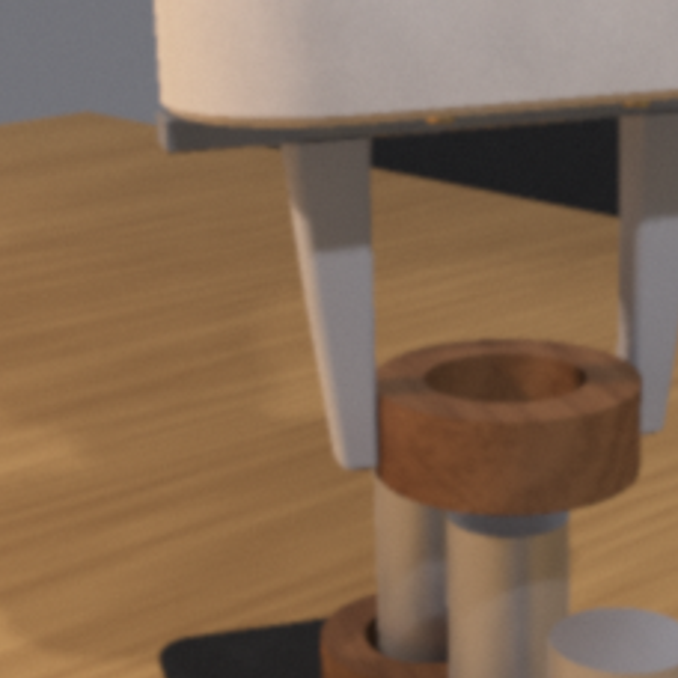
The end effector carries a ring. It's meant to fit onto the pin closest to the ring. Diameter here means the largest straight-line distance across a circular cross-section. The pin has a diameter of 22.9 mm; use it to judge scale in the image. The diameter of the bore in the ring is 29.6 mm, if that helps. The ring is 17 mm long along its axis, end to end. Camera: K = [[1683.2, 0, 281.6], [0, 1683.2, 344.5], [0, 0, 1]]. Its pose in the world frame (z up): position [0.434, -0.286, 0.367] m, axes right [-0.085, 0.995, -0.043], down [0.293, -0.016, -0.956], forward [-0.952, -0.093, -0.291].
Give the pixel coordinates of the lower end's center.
(505, 465)
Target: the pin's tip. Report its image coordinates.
(507, 513)
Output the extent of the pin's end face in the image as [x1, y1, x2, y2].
[447, 490, 569, 537]
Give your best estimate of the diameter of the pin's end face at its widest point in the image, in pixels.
122 px
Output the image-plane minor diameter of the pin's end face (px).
47 px
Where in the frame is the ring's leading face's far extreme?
(505, 421)
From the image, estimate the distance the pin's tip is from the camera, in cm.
32.2 cm
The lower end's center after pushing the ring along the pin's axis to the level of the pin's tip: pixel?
(505, 517)
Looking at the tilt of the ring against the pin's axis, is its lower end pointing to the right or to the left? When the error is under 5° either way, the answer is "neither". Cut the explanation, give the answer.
neither
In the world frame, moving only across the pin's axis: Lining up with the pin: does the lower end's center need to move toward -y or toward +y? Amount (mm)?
+y, 0.4 mm
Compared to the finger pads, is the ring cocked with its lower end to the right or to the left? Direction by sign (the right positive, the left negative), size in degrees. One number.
0
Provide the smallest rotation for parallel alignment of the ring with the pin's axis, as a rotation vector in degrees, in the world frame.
[0, 0, 0]
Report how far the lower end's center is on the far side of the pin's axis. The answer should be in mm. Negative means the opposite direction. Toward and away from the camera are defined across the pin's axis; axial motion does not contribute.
-1.8
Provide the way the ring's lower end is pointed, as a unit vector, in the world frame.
[0.00, 0.00, -1.00]
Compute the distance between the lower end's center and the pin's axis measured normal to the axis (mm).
1.8 mm
